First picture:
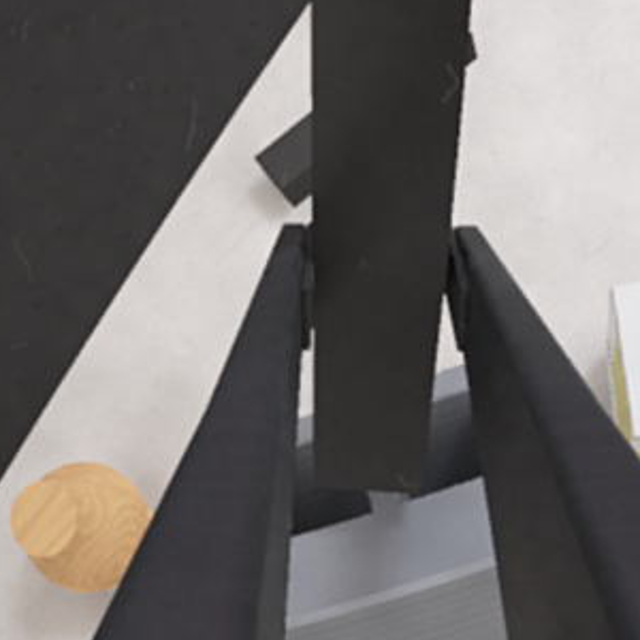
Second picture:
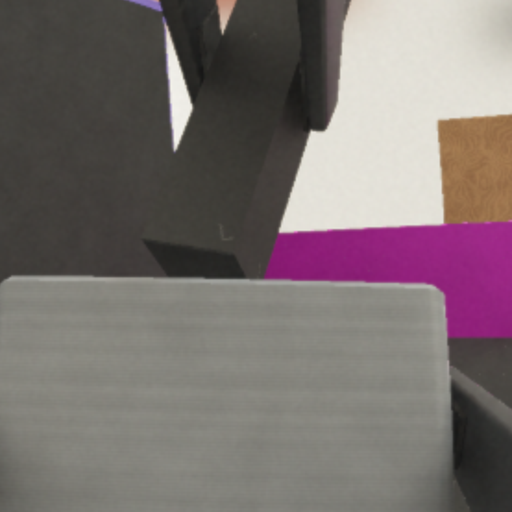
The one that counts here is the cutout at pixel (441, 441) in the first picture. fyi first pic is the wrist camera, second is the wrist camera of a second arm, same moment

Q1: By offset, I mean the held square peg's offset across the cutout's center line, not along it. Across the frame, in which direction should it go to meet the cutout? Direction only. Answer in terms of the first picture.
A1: right
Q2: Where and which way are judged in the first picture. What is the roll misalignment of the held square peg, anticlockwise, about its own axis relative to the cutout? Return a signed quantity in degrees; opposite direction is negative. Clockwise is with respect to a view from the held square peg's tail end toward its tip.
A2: -16
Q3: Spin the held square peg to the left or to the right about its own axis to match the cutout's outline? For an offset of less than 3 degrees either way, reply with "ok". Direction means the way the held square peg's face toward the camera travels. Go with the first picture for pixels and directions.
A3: right
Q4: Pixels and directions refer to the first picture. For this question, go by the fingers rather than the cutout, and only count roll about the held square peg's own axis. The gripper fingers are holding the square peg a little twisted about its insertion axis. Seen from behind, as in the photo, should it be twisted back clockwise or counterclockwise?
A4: Counterclockwise
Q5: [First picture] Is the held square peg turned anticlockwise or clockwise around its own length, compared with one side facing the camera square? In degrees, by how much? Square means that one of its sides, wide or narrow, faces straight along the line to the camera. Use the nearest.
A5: clockwise, 2 degrees
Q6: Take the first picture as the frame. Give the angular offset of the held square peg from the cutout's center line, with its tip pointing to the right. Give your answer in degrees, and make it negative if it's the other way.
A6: -16
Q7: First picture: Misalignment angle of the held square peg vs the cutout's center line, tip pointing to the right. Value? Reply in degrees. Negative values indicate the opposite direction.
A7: -16
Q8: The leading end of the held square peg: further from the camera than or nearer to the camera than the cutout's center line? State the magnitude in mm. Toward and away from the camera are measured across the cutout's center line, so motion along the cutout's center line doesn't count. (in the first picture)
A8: nearer, 4.2 mm
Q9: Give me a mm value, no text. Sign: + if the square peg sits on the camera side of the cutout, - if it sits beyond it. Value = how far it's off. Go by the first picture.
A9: 4.2
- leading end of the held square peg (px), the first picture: (371, 451)
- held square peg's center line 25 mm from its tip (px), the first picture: (377, 330)
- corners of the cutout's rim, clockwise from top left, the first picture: (377, 418), (478, 384), (510, 465), (400, 501)
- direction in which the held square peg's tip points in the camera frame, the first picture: [-0.01, 0.82, 0.57]
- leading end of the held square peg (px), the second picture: (200, 270)
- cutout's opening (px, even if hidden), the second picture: (264, 337)
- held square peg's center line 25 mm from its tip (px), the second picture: (246, 141)
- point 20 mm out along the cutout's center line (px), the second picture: (264, 223)
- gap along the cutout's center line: 9.2 mm
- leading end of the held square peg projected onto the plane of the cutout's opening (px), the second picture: (198, 325)
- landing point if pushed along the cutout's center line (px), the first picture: (385, 484)
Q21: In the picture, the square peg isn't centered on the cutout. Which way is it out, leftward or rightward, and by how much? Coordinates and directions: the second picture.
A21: Leftward, 10.4 mm
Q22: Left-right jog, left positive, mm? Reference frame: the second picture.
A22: -10.4 mm
